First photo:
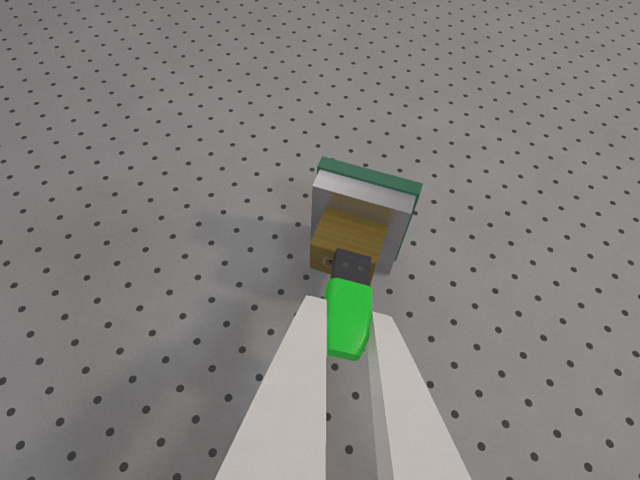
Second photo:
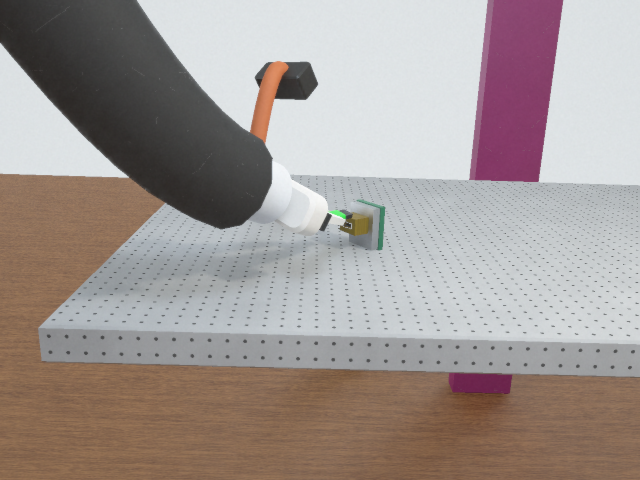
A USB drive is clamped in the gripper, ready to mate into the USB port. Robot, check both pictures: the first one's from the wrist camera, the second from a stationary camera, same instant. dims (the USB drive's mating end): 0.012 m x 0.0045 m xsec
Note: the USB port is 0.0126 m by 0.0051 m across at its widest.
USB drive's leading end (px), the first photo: (352, 255)
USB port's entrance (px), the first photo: (340, 266)
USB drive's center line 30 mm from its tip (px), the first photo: (343, 340)
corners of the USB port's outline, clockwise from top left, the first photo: (324, 257), (358, 267), (356, 275), (324, 264)
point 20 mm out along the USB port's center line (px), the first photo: (323, 314)
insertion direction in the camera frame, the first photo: [0.32, -0.77, 0.55]
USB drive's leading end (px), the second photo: (348, 213)
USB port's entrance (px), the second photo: (347, 225)
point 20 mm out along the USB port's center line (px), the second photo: (331, 227)
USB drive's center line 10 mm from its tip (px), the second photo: (341, 215)
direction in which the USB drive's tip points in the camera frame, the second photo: [0.68, -0.18, 0.71]
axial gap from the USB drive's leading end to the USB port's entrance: 2.4 mm
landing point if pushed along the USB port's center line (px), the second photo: (350, 213)
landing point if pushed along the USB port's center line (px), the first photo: (354, 249)

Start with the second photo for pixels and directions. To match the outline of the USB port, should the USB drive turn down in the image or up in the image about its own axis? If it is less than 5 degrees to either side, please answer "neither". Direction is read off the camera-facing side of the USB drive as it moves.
up

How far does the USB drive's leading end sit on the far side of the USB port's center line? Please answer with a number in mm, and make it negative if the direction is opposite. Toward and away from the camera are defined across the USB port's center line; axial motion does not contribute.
-7.7

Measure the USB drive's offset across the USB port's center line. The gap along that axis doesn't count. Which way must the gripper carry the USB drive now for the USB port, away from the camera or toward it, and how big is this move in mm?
Away from the camera, 7.7 mm.

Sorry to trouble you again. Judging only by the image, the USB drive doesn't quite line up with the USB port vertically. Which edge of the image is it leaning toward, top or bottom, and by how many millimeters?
Top, 11.1 mm

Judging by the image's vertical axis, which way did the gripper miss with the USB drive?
Up

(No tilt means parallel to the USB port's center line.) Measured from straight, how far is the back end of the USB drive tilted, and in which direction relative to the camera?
11°, toward the camera
